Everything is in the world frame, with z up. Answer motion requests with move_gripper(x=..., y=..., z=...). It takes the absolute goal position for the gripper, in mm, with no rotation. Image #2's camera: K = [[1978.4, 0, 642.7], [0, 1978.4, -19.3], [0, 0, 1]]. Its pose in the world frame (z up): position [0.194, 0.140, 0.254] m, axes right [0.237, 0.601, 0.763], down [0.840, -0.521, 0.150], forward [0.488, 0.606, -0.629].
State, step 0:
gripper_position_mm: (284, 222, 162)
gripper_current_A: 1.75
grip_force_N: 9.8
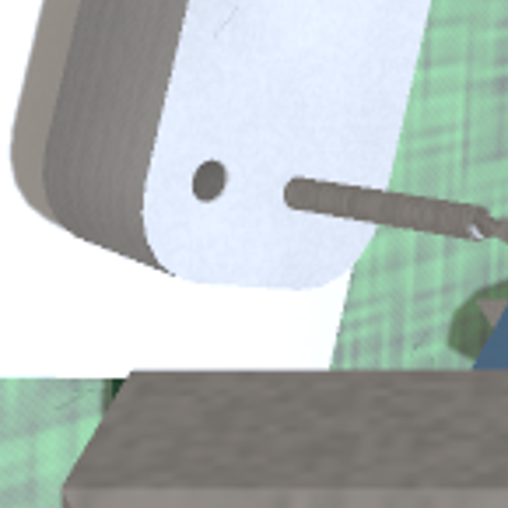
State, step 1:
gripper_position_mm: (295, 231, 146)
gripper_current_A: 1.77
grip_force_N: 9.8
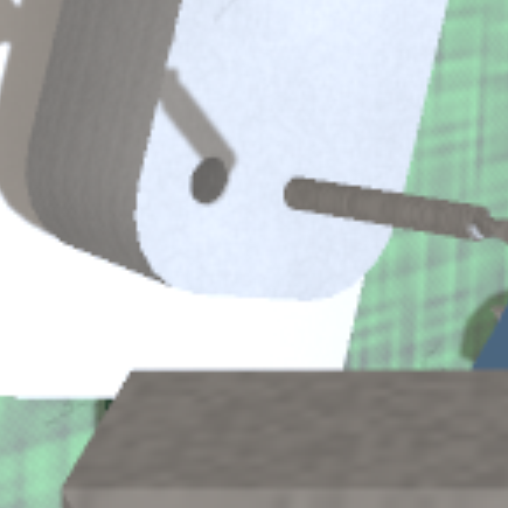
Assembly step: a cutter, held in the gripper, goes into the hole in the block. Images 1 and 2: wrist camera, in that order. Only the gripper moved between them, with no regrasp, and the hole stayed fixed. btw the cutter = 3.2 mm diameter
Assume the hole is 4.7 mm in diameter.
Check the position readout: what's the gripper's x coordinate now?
295

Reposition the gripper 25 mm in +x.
move_gripper(x=320, y=231, z=146)

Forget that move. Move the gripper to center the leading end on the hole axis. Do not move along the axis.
move_gripper(x=294, y=228, z=146)

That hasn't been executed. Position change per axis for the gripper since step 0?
(11, 9, -16)
